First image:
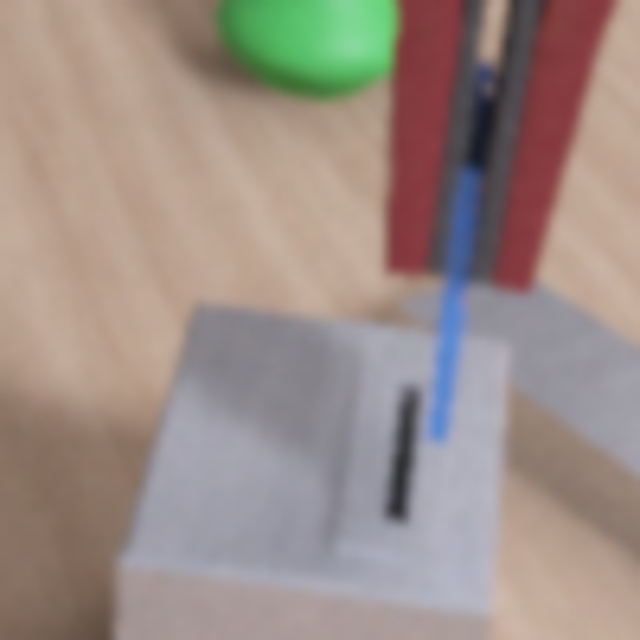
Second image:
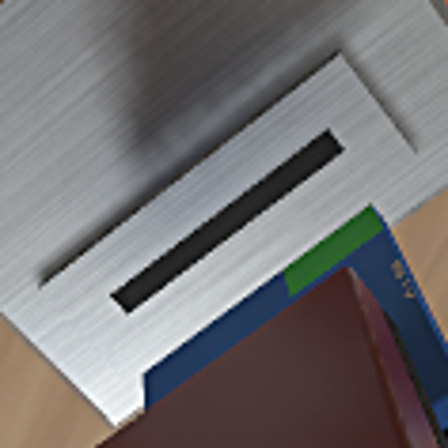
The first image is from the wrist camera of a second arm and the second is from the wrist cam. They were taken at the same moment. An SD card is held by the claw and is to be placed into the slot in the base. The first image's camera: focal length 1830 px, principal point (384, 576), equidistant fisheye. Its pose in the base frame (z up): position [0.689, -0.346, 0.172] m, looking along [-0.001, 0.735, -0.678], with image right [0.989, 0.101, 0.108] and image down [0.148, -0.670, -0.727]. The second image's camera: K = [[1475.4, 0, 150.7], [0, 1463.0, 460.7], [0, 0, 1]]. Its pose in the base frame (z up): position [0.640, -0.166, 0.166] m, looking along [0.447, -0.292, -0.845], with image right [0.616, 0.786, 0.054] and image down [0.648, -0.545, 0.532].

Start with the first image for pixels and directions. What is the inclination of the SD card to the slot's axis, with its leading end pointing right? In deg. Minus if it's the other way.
1.3
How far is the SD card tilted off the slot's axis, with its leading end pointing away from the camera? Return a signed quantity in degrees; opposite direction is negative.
-0.6
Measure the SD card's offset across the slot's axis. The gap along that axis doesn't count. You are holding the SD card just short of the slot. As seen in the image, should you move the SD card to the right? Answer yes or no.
No
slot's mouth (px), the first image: (404, 450)
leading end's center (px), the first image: (443, 375)
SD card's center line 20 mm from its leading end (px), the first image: (464, 216)
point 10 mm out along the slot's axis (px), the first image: (415, 378)
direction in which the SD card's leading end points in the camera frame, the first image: [-0.09, 0.74, 0.67]
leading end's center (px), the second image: (260, 298)
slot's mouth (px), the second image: (224, 224)
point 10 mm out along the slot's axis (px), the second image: (236, 271)
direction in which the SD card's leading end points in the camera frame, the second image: [-0.05, -0.51, 0.86]
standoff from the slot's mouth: 10.8 mm
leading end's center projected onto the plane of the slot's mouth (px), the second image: (246, 246)
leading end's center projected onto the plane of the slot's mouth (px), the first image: (431, 453)
